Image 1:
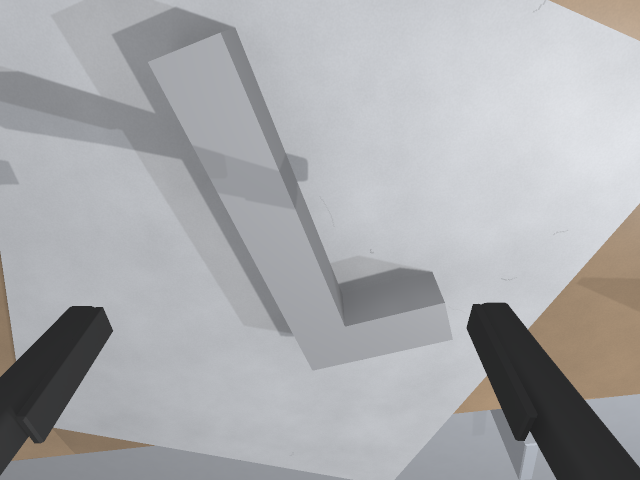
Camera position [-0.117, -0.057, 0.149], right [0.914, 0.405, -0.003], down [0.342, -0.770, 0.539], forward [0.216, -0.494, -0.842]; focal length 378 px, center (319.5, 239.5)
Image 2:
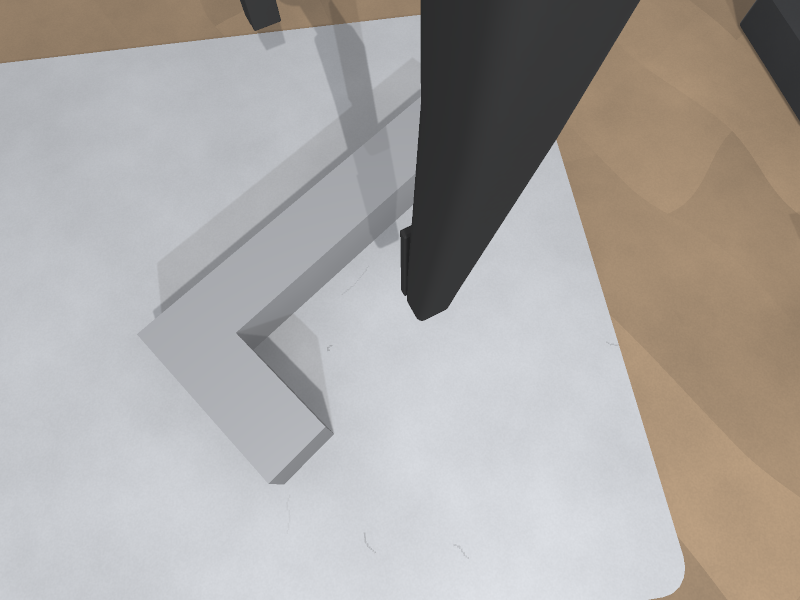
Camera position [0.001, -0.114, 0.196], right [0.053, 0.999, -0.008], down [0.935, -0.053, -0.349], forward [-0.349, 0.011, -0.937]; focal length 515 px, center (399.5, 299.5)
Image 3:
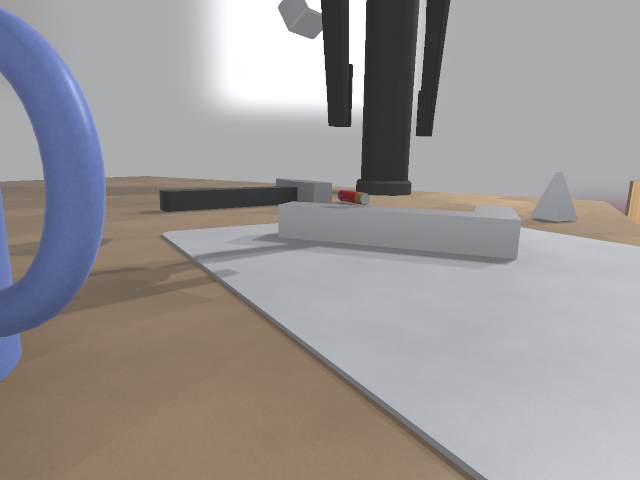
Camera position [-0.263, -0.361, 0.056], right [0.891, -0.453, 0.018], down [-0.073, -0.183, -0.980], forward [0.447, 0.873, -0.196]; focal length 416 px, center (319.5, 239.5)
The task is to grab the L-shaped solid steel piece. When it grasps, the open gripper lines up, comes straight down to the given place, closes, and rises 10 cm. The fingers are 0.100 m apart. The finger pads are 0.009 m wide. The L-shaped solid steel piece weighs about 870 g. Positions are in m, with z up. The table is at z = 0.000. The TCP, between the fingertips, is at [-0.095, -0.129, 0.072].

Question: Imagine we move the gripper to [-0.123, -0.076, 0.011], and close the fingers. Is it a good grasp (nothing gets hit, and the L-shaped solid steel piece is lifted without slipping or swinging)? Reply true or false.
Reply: false

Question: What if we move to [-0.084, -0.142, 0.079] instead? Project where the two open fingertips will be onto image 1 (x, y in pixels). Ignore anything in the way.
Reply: [131, 374] and [480, 372]

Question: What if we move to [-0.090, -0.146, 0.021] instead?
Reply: [173, 262] and [412, 259]

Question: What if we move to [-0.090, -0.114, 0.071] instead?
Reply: [139, 283] and [518, 279]

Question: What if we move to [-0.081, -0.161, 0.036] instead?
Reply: [176, 316] and [421, 314]

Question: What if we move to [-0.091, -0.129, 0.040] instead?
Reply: [164, 255] and [447, 252]

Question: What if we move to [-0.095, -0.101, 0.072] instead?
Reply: [124, 241] and [538, 237]

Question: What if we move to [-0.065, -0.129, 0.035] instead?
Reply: [237, 271] and [502, 268]

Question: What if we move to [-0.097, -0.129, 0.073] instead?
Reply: [100, 317] and [463, 314]
